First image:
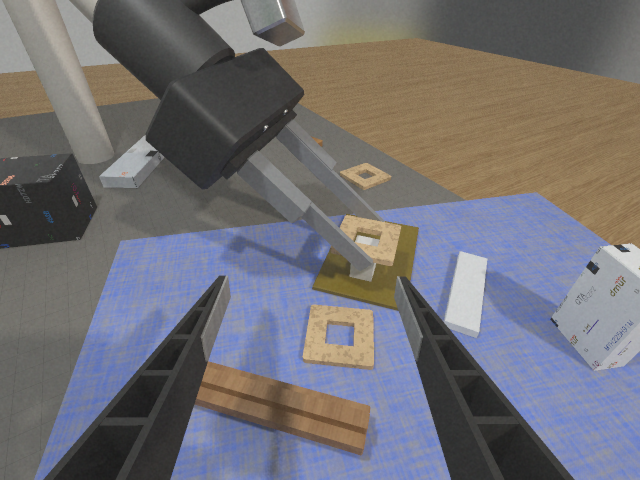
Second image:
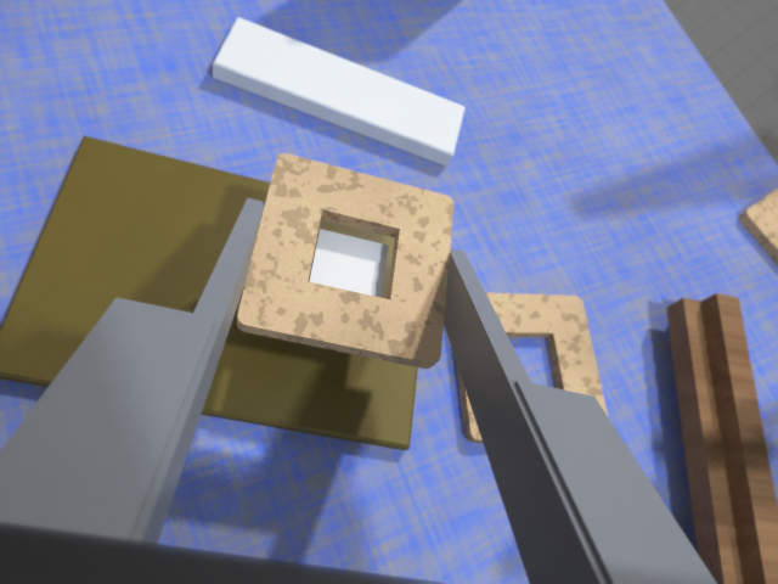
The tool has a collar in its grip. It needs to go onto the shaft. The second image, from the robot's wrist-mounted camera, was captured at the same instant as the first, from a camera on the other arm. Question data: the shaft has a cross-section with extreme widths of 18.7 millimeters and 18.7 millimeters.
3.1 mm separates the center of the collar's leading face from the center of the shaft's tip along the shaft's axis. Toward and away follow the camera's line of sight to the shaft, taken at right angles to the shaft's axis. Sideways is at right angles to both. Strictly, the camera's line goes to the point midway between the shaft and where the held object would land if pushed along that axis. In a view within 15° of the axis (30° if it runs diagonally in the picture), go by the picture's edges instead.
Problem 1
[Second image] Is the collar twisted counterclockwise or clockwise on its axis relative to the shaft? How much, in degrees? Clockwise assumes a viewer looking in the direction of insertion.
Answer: 0 degrees

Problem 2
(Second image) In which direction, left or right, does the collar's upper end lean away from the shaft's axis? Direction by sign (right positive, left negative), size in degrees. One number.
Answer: 0
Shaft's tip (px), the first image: (366, 244)
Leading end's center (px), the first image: (366, 241)
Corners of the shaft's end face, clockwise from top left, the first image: (357, 235), (379, 239), (375, 253), (352, 248)
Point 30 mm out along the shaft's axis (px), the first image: (370, 213)
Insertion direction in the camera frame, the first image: [-0.02, 0.78, 0.62]
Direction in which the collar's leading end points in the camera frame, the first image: [-0.02, 0.78, 0.62]
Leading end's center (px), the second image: (351, 262)
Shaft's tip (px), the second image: (349, 268)
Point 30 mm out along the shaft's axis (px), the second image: (377, 207)
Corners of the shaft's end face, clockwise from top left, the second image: (319, 228), (388, 245), (379, 308), (307, 292)
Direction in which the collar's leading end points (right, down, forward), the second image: [-0.26, 0.40, 0.88]
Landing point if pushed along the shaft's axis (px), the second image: (349, 267)
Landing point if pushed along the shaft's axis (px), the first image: (366, 244)
